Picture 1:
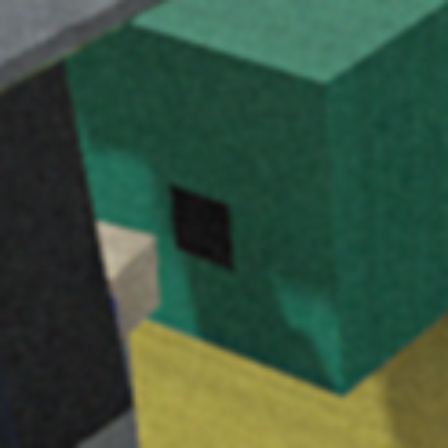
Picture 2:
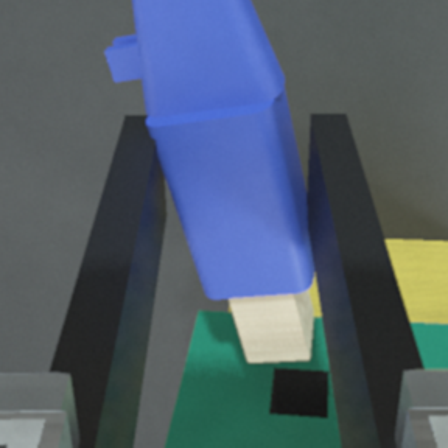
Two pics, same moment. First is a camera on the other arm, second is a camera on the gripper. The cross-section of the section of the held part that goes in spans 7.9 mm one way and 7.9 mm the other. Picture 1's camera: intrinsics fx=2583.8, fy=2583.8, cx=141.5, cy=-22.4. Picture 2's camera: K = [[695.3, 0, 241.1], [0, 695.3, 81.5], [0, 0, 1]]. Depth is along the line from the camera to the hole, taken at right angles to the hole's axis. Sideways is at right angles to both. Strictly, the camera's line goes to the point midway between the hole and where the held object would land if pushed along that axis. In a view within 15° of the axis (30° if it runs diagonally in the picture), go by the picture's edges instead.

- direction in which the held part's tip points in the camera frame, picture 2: [0.23, 0.89, 0.40]
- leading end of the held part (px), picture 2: (282, 338)
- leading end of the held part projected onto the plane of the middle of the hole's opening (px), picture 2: (285, 415)
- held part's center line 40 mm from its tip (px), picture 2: (205, 61)
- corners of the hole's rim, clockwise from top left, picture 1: (169, 182), (229, 204), (234, 271), (174, 249)
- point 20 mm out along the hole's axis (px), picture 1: (76, 314)
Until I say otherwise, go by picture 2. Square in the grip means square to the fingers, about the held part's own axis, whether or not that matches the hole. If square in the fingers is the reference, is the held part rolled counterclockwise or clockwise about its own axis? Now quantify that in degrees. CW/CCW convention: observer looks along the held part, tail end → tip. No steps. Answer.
clockwise, 10°
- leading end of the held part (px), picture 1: (124, 260)
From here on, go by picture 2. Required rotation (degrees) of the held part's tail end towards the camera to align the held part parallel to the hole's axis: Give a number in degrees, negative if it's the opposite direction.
1
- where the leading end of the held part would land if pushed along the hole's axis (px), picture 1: (212, 198)
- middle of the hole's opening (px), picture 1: (201, 227)
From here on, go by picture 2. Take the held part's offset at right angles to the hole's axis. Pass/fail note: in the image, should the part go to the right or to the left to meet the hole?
To the right
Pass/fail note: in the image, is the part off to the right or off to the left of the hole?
Off to the left
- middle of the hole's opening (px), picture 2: (299, 391)
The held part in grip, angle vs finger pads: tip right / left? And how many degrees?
right, 13°
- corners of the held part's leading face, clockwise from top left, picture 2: (257, 317), (314, 314), (310, 361), (248, 363)
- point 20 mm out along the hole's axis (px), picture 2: (297, 283)
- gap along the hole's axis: 1.43 cm
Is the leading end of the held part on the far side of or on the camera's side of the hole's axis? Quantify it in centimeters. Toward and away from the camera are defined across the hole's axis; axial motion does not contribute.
camera's side, 0.39 cm
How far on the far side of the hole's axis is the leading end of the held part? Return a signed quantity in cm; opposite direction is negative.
-0.39
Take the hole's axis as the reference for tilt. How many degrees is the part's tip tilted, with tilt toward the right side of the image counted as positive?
10°
